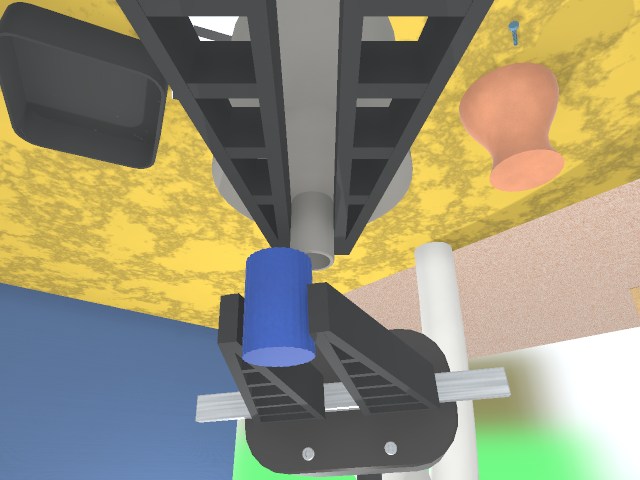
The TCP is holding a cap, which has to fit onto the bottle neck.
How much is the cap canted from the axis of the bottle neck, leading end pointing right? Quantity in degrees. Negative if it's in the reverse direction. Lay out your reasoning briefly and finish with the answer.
Leading end at (279, 263)
20 mm back along its center line: (279, 341)
If it were straight, that would be at (275, 341)
The difference has a component of 4.0 px right
At about 4.41 px/mm, that's 4.0 / 4.41 = 0.9 mm
Its tail end leans asin(0.9 / 20) = 3° that way, so its leading end points left
Final answer: -3
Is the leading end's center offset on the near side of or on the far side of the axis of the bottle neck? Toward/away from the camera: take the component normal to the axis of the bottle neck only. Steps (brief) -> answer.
Leading end at (279, 263), bottle neck at (311, 261)
Gap along the axis ≈ 1.6 mm
Pushed straight on, it lands at (279, 257)
Its miss has a component of 3.4 px to the near side
Scale that way ≈ 1.81 px/mm
Offset = 3.4 / 1.81 = 1.9 mm
Final answer: near side
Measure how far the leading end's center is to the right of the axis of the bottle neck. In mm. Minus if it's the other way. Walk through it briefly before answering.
Leading end at (279, 263), bottle neck at (311, 261)
Gap along the axis ≈ 1.6 mm
Pushed straight on, it lands at (279, 257)
Its miss has a component of 32.7 px left
Scale that way ≈ 3.93 px/mm
Offset = 32.7 / 3.93 = 8.3 mm
Final answer: -8.3
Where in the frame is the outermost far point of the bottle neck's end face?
(310, 271)
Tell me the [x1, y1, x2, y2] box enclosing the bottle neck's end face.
[289, 251, 334, 271]
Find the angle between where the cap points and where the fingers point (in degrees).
90°
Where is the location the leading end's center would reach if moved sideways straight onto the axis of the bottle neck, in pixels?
(311, 267)
